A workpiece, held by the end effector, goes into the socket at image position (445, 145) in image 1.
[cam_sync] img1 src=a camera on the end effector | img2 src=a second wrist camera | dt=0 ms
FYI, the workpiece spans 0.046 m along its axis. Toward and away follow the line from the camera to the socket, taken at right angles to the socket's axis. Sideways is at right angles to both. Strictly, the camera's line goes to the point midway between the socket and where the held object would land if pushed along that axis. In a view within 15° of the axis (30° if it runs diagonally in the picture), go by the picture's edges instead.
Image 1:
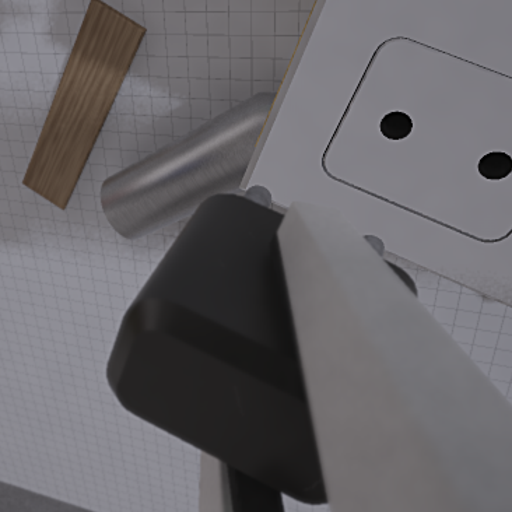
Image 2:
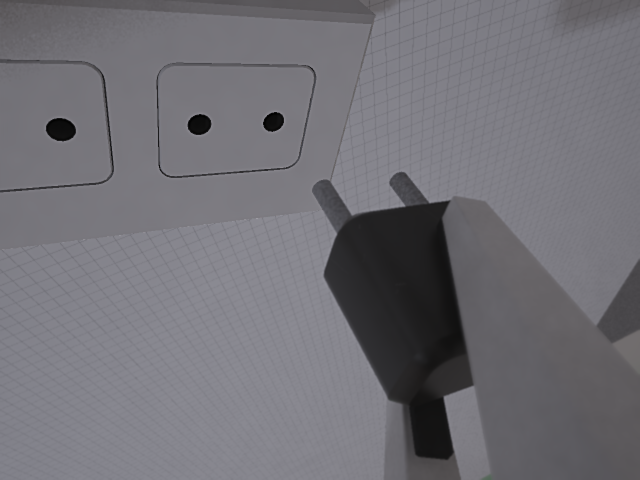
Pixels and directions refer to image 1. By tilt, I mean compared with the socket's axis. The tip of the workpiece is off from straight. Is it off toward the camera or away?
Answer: away
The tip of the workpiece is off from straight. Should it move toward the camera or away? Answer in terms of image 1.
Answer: toward
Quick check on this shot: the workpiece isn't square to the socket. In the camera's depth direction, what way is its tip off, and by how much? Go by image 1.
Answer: Away from the camera, 1.9°
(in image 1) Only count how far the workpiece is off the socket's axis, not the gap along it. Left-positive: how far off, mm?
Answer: 17.5 mm
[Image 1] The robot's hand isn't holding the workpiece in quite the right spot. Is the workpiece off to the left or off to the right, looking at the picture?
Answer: It's off to the left.
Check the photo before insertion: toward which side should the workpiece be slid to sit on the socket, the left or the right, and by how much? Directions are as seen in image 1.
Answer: The right, 17.5 mm
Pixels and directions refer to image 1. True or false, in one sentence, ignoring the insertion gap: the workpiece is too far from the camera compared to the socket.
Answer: True, it is too far from the camera.
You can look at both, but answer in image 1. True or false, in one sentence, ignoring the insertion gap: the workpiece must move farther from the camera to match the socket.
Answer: False, it must not move farther from the camera.
